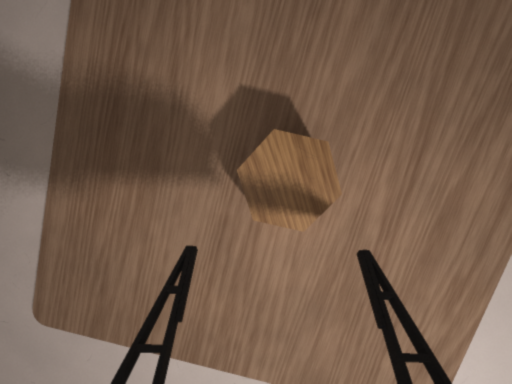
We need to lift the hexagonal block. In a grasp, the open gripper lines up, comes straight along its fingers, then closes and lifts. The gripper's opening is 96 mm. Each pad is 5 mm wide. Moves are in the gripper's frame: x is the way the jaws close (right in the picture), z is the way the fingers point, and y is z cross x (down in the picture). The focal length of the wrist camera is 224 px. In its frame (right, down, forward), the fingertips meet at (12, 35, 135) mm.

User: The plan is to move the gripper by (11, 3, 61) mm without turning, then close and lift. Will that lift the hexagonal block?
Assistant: Yes.

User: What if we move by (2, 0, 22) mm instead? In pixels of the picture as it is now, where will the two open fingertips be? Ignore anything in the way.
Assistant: (207, 218) and (352, 221)
